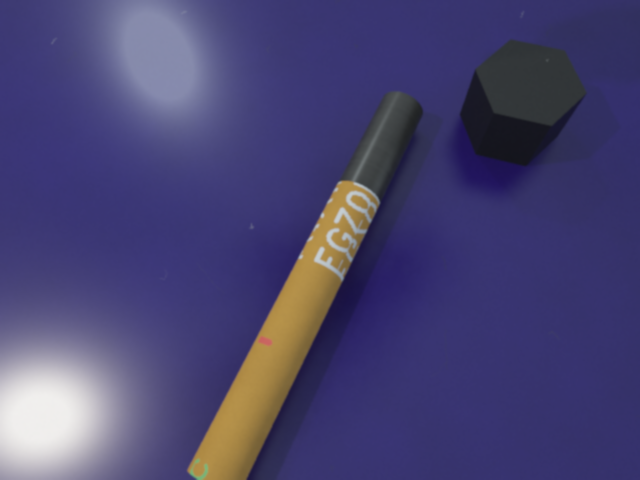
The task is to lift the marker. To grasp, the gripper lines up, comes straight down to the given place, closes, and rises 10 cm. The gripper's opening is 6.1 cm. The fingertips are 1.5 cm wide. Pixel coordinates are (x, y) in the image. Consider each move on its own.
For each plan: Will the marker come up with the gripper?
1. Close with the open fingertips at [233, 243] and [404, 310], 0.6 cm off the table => Yes
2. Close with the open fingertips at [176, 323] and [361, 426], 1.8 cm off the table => No
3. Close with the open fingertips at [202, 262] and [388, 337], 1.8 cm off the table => No
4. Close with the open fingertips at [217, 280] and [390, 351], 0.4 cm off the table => Yes
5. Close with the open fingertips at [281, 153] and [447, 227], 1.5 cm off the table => No
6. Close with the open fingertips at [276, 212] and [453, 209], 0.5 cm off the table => Yes
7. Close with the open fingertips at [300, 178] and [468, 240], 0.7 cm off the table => Yes
